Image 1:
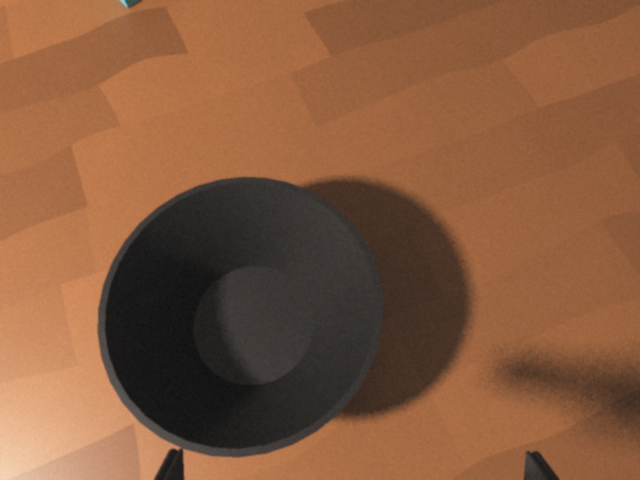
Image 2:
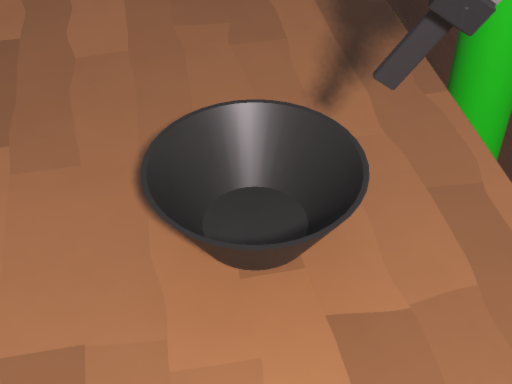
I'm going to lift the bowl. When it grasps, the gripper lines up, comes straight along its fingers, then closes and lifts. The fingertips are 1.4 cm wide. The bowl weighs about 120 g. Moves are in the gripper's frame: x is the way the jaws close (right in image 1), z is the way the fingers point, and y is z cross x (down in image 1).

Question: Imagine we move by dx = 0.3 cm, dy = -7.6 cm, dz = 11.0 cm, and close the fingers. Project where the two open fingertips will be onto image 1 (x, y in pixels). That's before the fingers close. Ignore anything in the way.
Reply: (246, 190) and (452, 191)

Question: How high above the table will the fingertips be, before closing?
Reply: 6.6 cm

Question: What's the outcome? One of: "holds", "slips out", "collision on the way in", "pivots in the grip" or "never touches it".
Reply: never touches it
